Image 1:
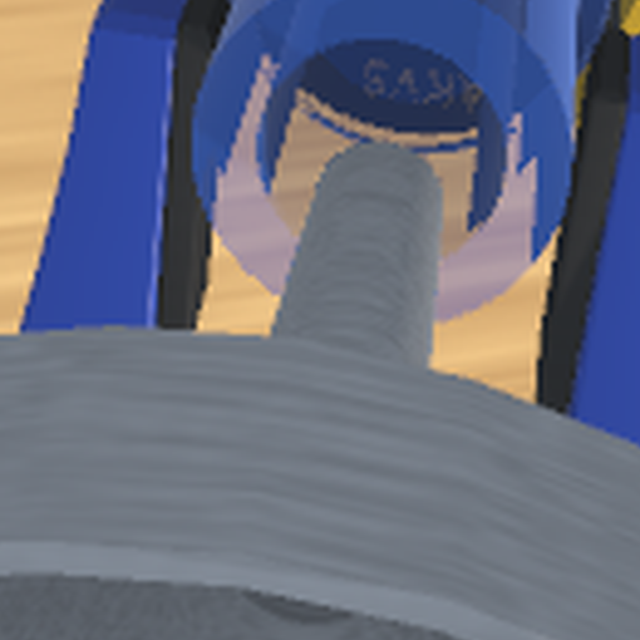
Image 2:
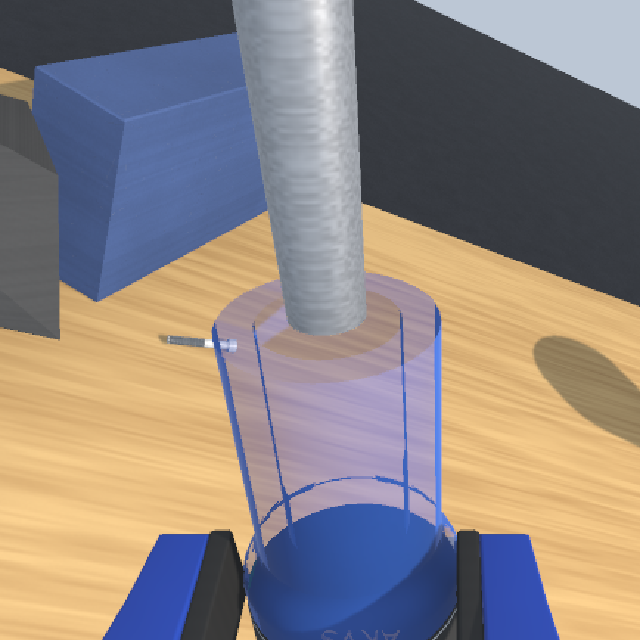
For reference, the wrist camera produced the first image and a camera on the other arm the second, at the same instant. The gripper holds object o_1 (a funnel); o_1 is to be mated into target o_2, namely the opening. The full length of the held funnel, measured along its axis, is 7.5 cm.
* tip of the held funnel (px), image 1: (379, 201)
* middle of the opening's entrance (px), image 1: (381, 158)
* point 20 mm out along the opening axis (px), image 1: (346, 330)
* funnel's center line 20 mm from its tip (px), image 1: (344, 381)
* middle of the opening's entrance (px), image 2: (328, 320)
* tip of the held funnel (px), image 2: (326, 315)
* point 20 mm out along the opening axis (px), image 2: (301, 71)
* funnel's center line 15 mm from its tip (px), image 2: (307, 130)
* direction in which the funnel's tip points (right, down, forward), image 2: [0.00, 0.78, 0.62]
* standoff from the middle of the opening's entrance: 1.5 mm
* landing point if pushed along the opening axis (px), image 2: (328, 330)
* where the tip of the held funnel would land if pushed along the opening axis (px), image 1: (381, 189)

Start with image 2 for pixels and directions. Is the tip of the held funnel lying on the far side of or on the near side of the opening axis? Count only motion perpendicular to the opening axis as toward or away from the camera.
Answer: near side

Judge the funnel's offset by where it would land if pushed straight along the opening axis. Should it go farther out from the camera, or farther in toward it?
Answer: Farther out from the camera, 1.8 mm.
